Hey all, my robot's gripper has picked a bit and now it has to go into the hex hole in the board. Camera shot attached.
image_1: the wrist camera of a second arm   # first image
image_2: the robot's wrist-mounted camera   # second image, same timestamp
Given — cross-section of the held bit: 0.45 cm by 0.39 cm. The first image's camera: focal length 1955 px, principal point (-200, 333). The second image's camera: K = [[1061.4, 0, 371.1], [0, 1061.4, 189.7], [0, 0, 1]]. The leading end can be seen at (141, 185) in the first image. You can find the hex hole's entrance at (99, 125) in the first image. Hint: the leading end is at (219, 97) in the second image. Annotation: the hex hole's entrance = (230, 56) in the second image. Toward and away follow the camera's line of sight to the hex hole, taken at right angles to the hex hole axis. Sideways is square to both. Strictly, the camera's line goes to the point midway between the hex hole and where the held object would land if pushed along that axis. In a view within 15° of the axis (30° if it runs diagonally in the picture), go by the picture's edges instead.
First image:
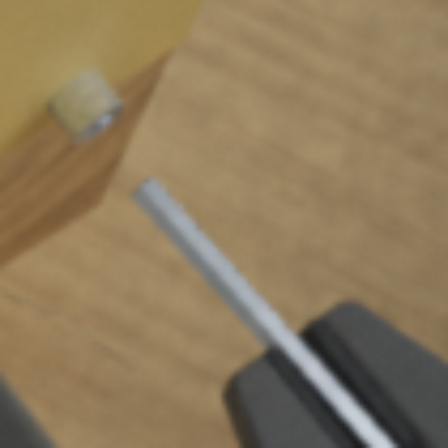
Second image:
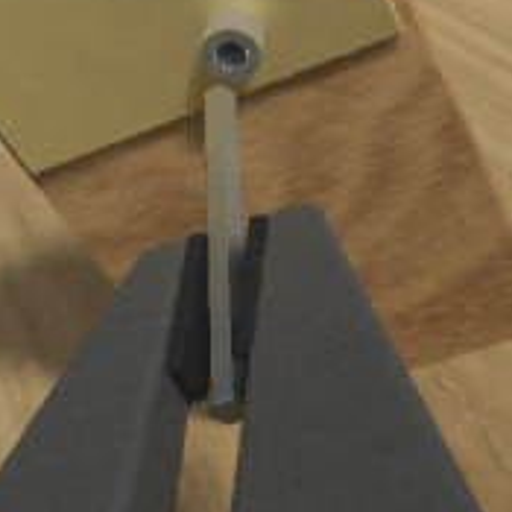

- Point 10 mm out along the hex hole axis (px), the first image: (143, 180)
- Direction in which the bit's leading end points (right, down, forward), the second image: [-0.13, -0.63, 0.77]
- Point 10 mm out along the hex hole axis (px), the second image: (224, 94)
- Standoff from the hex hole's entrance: 10 mm

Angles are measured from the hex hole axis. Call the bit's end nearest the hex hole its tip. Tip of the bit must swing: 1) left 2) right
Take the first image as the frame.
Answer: 2

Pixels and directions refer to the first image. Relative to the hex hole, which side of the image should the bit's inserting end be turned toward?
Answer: Right
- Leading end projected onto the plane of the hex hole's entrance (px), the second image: (226, 57)
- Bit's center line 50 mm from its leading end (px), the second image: (230, 381)
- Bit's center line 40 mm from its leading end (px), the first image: (339, 408)

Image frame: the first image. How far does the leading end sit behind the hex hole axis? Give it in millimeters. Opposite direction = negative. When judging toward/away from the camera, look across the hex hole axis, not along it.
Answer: 0

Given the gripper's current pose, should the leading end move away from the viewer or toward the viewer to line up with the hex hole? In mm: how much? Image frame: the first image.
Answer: 0 mm

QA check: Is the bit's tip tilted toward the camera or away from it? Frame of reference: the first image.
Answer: The tip is tilted 5.9° toward the camera.

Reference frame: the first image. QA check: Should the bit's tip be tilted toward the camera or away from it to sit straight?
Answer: The tip should be tilted 5.9° away from the camera.
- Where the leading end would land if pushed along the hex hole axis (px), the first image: (95, 127)

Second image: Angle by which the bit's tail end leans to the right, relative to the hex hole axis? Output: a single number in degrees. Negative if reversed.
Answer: 6.8
